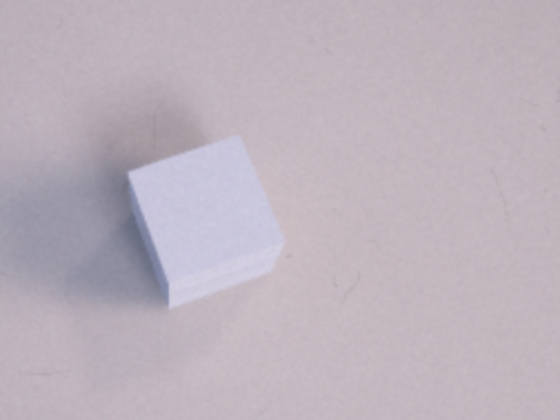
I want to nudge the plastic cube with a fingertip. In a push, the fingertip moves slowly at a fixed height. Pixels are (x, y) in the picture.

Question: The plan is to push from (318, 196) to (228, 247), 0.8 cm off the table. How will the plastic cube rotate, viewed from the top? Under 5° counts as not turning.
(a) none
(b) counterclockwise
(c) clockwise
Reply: c
